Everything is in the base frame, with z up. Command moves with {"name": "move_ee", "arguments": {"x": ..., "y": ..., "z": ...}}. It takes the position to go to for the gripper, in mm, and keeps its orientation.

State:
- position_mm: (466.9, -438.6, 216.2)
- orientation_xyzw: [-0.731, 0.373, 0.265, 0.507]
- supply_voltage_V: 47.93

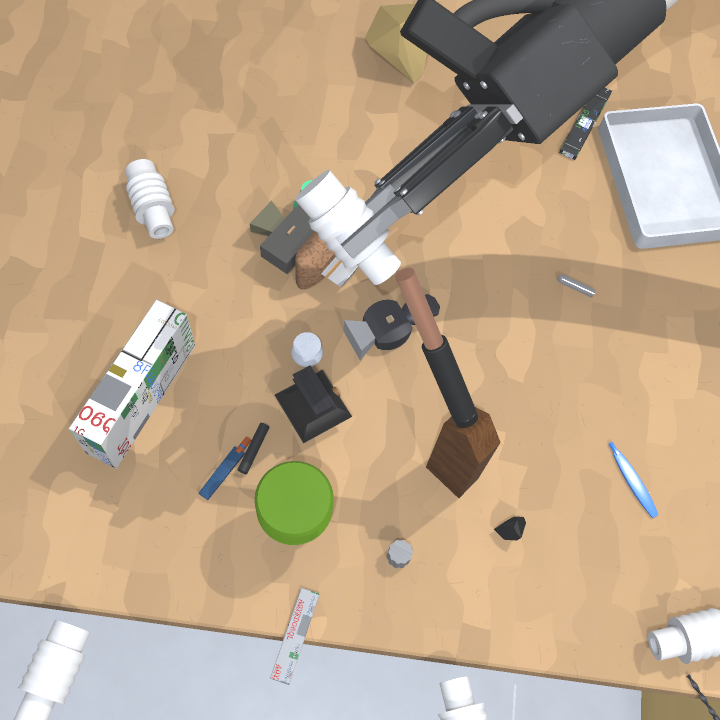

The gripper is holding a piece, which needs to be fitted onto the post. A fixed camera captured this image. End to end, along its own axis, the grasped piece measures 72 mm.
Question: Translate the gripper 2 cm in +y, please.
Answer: {"name": "move_ee", "arguments": {"x": 466.9, "y": -418.6, "z": 216.2}}
